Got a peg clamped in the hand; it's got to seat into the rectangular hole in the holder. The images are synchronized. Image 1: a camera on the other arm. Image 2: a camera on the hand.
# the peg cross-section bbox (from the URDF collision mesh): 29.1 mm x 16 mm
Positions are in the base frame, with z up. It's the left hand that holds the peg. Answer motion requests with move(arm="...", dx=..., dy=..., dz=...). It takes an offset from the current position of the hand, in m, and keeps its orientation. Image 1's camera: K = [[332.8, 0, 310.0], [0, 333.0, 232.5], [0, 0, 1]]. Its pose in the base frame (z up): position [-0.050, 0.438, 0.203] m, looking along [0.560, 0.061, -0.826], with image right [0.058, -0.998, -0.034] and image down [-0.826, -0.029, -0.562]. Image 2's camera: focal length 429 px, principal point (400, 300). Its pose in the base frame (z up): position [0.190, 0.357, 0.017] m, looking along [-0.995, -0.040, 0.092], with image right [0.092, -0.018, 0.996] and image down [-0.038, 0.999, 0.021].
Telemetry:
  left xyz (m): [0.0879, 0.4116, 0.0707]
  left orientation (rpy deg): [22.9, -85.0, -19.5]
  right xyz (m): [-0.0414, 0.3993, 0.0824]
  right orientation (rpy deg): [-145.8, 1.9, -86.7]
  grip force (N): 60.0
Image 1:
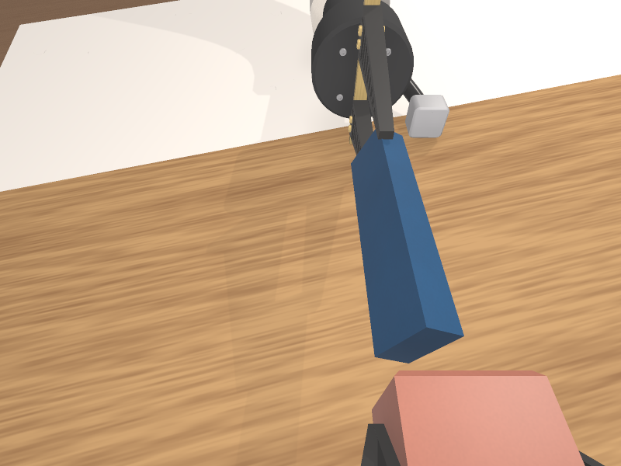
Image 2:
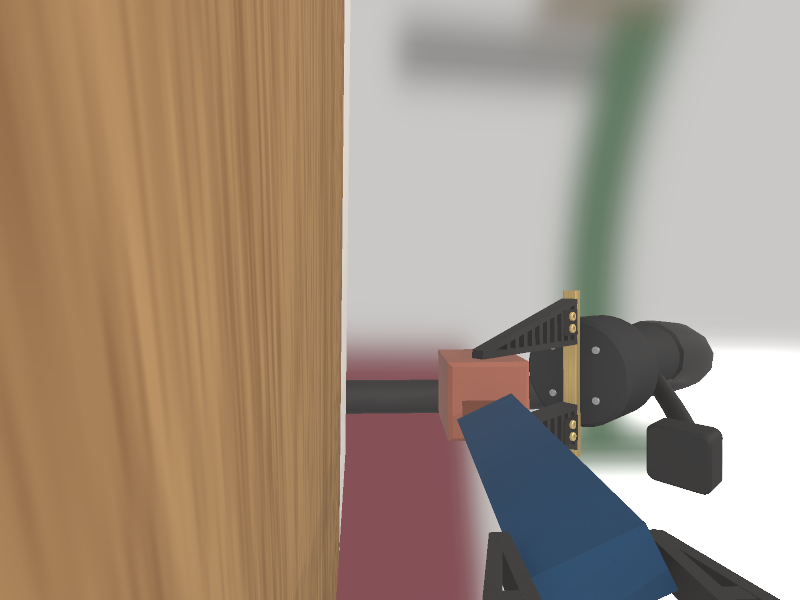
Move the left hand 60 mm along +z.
move(arm="left", dx=0.0000, dy=0.0000, dz=0.0600)
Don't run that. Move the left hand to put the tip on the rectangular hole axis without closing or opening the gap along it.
move(arm="left", dx=0.0001, dy=0.0017, dz=0.0030)
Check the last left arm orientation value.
[22.9, -85.0, -19.5]
